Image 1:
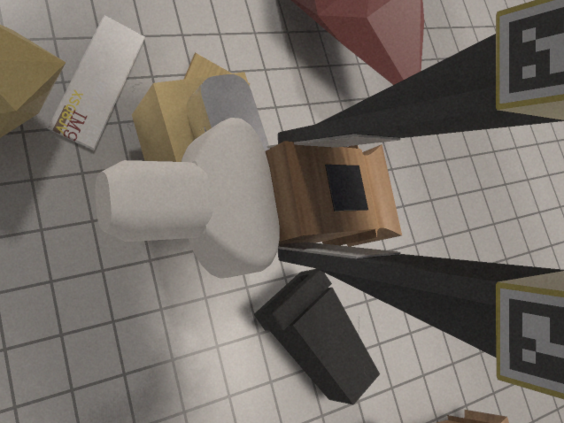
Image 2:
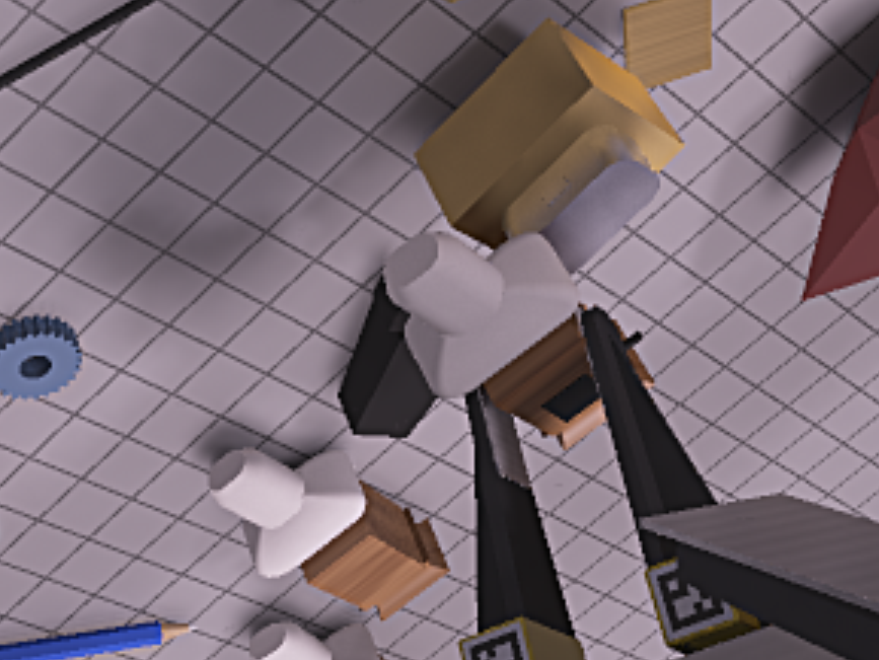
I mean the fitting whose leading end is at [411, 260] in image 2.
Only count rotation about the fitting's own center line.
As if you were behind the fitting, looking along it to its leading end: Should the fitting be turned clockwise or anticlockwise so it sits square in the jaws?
anticlockwise
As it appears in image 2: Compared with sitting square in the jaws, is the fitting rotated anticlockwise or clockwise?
anticlockwise
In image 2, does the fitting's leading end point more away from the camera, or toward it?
toward
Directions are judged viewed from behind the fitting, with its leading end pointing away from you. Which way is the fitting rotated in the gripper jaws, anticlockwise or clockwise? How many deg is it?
clockwise, 14°
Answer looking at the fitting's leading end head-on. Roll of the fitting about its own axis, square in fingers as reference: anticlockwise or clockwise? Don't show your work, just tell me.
anticlockwise
